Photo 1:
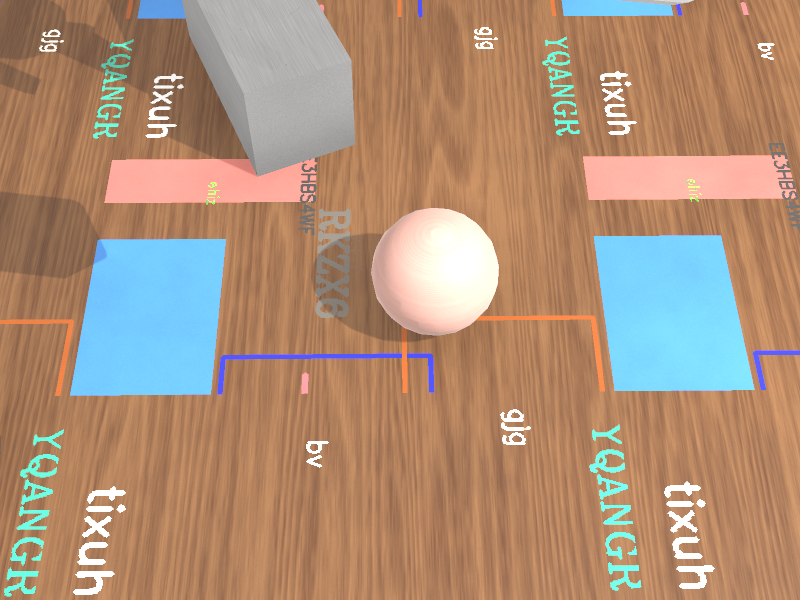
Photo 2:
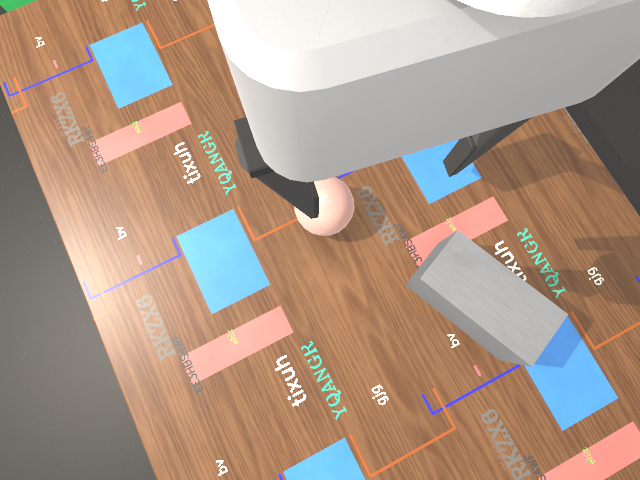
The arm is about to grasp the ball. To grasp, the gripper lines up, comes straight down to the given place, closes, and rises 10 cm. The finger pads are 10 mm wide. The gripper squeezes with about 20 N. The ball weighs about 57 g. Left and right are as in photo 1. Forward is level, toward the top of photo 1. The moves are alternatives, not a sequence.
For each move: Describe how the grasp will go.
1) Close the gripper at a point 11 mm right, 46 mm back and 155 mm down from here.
It's held firmly, and lifts cleanly.
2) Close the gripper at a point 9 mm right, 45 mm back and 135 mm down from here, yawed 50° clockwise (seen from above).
It slips out of the fingers as they lift.
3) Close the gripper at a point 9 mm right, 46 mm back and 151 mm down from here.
It's held firmly, and lifts cleanly.
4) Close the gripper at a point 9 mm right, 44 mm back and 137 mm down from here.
It slips out of the fingers as they lift.
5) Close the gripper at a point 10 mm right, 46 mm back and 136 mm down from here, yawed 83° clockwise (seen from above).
It slips out of the fingers as they lift.
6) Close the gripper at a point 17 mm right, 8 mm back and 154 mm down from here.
The fingers miss it, and close on air.
